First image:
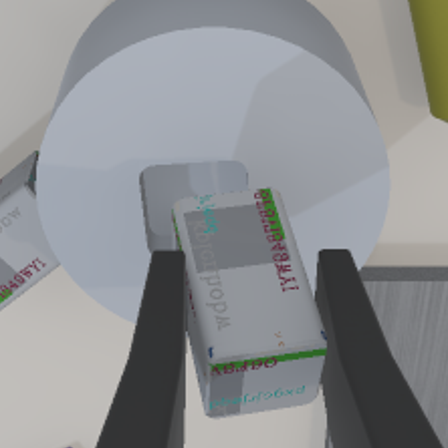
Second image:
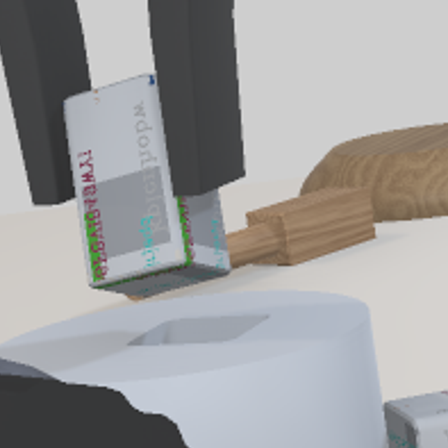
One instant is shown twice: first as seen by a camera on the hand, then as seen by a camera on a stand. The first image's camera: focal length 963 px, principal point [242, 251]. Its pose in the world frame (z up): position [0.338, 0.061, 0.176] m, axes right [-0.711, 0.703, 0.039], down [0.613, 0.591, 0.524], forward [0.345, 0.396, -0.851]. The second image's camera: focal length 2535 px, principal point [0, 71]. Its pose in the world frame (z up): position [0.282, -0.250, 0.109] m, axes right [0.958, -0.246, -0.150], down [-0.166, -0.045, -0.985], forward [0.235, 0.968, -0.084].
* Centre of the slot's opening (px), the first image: [196, 210]
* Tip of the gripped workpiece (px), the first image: [224, 227]
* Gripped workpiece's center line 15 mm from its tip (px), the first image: [243, 300]
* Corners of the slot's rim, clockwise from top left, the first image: [137, 166], [247, 159], [252, 252], [148, 258]
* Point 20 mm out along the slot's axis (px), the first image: [196, 274]
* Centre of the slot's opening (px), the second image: [198, 330]
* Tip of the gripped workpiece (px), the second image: [160, 280]
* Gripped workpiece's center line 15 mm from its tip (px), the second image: [146, 186]
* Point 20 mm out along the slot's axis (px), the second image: [179, 201]
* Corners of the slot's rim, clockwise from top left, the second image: [120, 346], [168, 319], [274, 313], [231, 341]
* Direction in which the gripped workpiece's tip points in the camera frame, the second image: [0.13, 0.95, -0.28]
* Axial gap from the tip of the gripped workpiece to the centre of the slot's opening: 8.2 mm
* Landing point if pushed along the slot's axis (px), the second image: [168, 333]
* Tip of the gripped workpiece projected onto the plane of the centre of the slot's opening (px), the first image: [223, 203]

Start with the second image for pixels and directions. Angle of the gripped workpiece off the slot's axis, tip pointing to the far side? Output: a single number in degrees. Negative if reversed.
-21

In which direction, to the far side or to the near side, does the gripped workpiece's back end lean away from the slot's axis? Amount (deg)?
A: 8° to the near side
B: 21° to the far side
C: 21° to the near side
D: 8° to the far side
B

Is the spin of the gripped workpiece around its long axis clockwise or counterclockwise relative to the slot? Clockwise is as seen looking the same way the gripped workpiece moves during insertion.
Clockwise

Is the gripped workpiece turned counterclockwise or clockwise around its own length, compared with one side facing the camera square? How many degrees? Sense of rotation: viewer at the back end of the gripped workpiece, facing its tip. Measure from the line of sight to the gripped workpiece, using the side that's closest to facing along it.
29° clockwise

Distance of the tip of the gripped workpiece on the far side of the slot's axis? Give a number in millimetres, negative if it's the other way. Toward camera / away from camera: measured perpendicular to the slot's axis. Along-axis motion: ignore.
1.0

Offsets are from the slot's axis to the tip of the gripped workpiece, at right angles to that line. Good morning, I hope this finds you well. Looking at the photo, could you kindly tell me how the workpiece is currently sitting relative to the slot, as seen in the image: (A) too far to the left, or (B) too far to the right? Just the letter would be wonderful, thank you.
A

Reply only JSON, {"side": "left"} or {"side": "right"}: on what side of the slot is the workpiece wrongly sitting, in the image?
{"side": "left"}

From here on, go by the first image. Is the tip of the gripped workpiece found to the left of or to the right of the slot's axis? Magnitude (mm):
4.6 mm right

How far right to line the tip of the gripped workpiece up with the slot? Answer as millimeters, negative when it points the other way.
-4.6
